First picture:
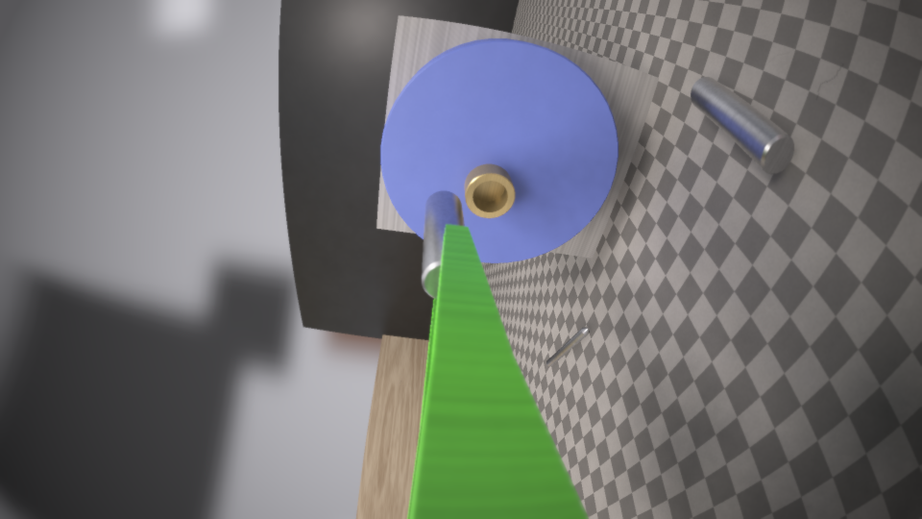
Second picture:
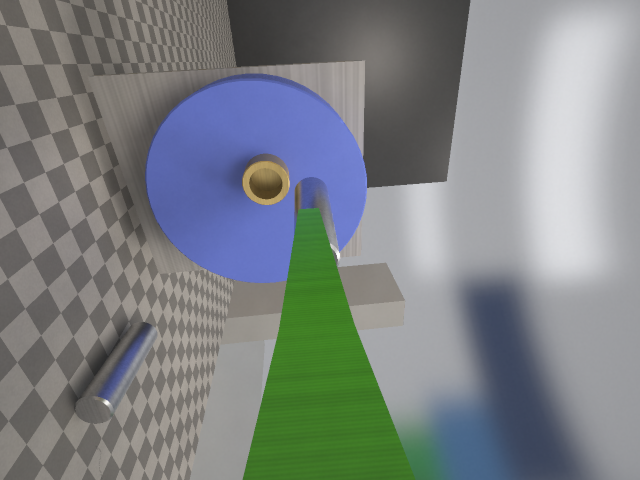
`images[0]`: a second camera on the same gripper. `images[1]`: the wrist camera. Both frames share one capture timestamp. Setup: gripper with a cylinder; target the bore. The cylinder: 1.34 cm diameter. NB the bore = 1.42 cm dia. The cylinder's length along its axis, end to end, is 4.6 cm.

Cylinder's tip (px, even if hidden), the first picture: (443,206)
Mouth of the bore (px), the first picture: (490,196)
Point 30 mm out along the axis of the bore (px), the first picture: (498,236)
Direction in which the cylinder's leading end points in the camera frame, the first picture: [-0.06, -0.55, 0.83]
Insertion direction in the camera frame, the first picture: [-0.02, -0.58, 0.81]
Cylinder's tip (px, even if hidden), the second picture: (311,191)
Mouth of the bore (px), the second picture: (265,184)
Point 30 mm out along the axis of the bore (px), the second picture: (262,215)
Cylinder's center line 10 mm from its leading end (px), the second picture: (312,203)
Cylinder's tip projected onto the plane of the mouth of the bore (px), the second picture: (308,179)
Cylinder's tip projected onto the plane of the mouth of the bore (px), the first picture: (444,191)
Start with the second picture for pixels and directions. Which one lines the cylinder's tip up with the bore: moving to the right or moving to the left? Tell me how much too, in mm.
19 mm left
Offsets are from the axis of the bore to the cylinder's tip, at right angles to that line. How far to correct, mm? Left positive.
19 mm
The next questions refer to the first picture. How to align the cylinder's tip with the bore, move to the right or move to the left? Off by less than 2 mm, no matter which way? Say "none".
Right
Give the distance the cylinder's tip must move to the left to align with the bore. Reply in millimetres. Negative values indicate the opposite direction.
-18
